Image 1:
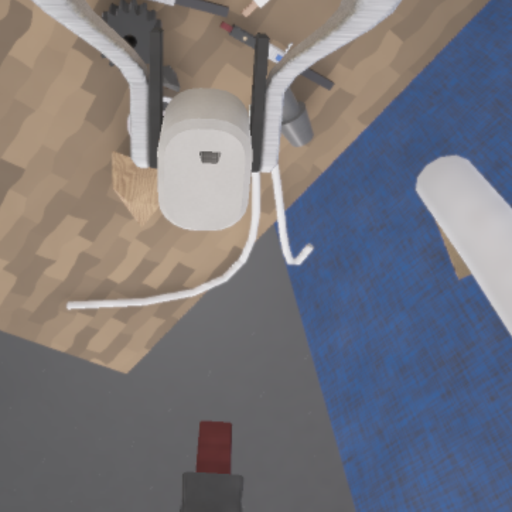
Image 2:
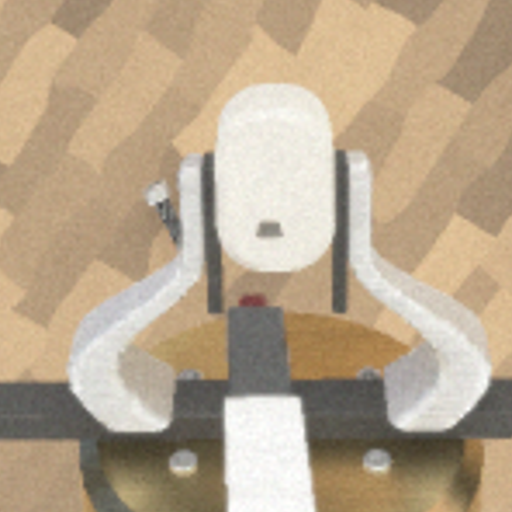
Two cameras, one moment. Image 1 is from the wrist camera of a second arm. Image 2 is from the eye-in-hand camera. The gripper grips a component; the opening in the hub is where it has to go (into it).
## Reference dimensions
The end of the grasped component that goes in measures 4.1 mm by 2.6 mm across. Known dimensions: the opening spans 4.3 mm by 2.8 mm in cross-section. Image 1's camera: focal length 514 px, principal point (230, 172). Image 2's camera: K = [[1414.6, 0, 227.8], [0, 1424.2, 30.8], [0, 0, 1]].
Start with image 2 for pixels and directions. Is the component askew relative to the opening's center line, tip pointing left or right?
left

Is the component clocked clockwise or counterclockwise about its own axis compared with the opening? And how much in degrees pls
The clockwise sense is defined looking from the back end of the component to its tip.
0°

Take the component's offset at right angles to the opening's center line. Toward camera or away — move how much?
9 mm away from the camera.

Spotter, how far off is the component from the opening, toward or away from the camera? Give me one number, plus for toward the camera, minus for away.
+9 mm

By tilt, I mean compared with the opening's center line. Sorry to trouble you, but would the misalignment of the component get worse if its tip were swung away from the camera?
No

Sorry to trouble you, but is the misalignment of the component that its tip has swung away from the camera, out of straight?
No
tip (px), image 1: (215, 427)
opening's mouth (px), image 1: (210, 157)
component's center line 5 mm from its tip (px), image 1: (213, 466)
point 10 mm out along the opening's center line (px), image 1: (209, 186)
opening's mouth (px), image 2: (269, 229)
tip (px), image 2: (253, 303)
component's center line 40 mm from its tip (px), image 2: (267, 487)
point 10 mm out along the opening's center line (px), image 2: (269, 253)
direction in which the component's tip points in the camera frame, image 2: [-0.02, -0.26, 0.96]
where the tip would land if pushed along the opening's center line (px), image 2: (258, 173)
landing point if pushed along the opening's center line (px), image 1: (216, 196)
